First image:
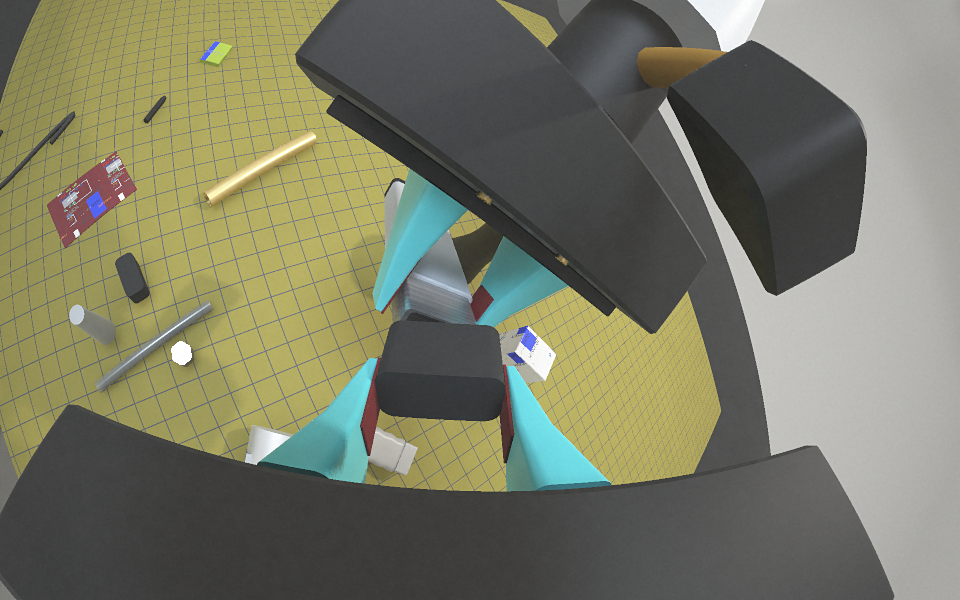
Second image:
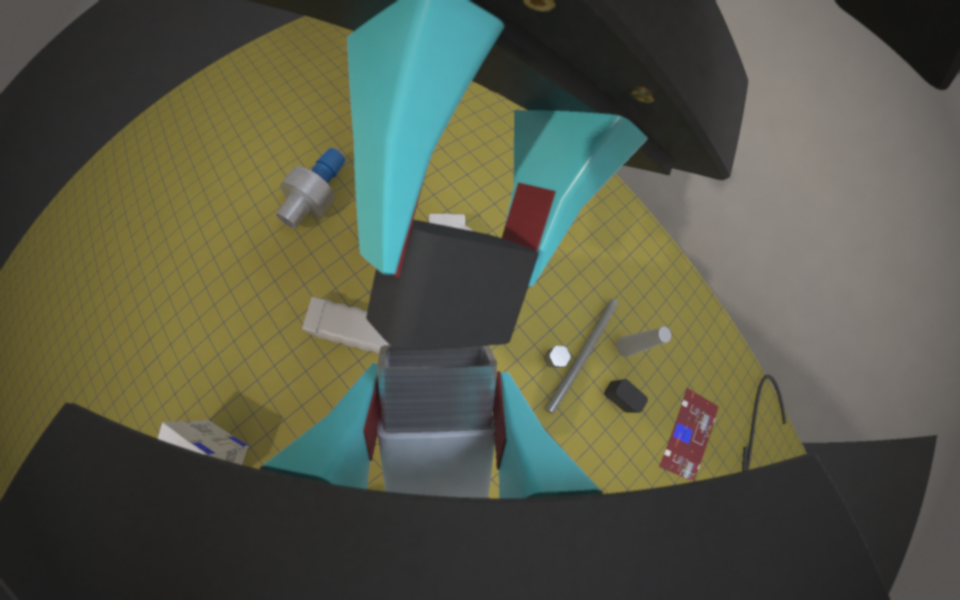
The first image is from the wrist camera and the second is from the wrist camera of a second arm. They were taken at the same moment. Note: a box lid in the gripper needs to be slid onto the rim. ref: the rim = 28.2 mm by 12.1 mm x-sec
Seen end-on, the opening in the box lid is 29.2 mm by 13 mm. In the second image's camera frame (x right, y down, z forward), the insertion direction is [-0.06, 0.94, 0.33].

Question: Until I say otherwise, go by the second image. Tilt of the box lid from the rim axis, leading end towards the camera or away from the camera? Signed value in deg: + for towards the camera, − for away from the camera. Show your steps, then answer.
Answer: If it were straight, the box lid would be seen about 66° from end-on
It's seen about 69° from end-on
Its rear end leans 69 - 66 = 3° away from the camera, so its leading end points towards the camera
Final answer: 3

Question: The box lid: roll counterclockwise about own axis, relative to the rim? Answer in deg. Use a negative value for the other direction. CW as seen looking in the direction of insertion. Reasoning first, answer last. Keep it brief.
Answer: Across its leading end, its midline runs from (374, 331) to (494, 328)
Matched to the rim, that would run from (369, 314) to (509, 343)
So it's rolled about 28° counterclockwise
Final answer: 28

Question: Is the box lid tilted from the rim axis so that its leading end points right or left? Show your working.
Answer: Leading end at (441, 330)
20 mm back along its center line: (464, 245)
If it were straight, that would be at (444, 242)
The difference has a component of 20.8 px right
At about 4.71 px/mm, that's 20.8 / 4.71 = 4.4 mm
Its rear end leans asin(4.4 / 20) = 13° that way, so its leading end points left
Final answer: Left

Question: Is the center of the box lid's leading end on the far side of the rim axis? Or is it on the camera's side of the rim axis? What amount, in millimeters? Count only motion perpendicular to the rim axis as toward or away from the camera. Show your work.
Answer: The second image: leading end at (441, 330), rim at (436, 355)
The first image: leading end at (443, 345), rim at (437, 334)
Let g be the gap along the axis, d the offset away from the second image's camera, and s the offset to the right in the second image
s ≈ 1.0 mm
In the second image it looks 5.8 mm out along the axis: 0.88 g + 0.47 d = 5.8
In the first image it looks 1.1 mm across the axis (right is positive): -0.68 d - 0.73 s = 1.1
Solving: g = 8.0 mm, d = -2.7 mm
Final answer: Camera's side, 2.7 mm
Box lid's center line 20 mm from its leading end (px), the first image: (440, 392)
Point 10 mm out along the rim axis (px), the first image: (442, 356)
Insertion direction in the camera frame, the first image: [-0.23, -0.60, 0.76]
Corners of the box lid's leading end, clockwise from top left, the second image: (359, 313), (474, 315), (517, 344), (393, 351)
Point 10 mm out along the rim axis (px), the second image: (437, 317)
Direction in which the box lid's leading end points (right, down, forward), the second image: [-0.28, 0.93, 0.26]
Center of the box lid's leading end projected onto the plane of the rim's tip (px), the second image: (440, 360)
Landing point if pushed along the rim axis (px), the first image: (439, 327)

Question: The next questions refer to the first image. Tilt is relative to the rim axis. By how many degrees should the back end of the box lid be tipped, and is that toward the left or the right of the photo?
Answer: 11°, toward the right.

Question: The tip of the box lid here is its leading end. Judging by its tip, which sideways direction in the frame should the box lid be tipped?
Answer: Left
